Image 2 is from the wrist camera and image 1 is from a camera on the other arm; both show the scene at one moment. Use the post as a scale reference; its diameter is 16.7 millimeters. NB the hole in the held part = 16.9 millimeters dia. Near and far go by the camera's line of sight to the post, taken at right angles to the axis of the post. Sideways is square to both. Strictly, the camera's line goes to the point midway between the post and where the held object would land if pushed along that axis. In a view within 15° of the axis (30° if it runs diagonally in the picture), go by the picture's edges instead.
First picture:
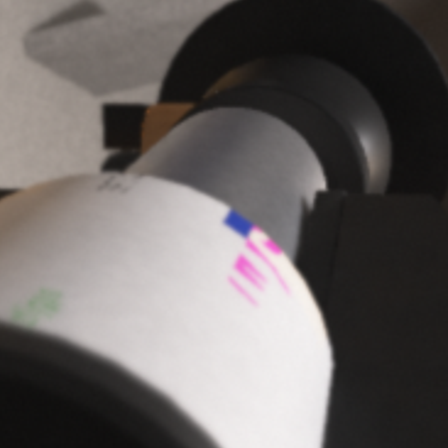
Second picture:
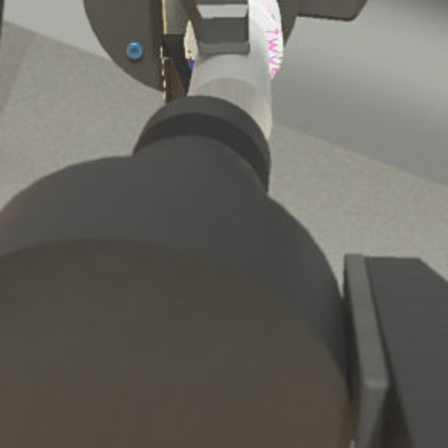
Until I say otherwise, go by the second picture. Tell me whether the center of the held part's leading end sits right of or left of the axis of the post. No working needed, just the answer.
Left
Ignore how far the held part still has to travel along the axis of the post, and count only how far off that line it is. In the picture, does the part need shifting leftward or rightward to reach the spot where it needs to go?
It needs shifting rightward.
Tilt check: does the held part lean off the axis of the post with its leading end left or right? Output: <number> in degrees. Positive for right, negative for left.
3
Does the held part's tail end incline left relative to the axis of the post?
Yes
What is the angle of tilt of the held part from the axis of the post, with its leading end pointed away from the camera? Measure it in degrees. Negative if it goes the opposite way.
0
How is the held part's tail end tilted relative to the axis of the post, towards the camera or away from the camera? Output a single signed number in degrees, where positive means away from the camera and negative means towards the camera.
0
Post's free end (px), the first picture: (235, 198)
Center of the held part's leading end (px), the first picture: (258, 194)
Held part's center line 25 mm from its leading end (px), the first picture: (285, 162)
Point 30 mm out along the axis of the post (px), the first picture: (271, 141)
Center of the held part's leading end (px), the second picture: (204, 159)
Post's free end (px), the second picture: (228, 121)
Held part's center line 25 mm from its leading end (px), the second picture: (186, 228)
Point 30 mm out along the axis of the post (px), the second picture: (222, 191)
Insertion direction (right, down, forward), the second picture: [-0.05, -0.56, 0.82]
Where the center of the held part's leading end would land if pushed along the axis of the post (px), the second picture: (209, 121)
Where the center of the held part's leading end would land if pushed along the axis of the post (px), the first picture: (235, 235)
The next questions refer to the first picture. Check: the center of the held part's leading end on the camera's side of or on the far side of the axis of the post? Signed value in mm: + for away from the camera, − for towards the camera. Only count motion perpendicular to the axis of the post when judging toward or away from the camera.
3.0
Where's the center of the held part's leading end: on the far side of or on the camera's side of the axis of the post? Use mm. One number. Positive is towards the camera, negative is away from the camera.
-3.0
